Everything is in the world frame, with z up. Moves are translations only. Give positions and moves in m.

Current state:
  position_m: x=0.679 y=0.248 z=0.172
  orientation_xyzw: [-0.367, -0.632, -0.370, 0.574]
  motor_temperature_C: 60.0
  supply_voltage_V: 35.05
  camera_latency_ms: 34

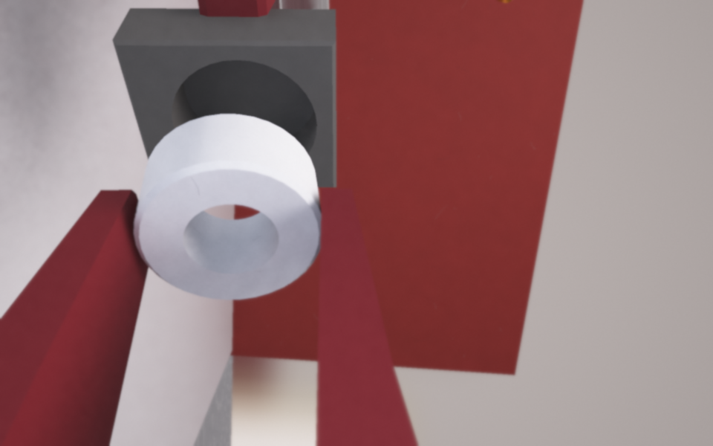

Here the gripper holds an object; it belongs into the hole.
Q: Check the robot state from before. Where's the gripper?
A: x=0.679 y=0.248 z=0.172
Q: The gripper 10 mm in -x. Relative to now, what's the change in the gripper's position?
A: x=-0.010 y=0.000 z=0.000
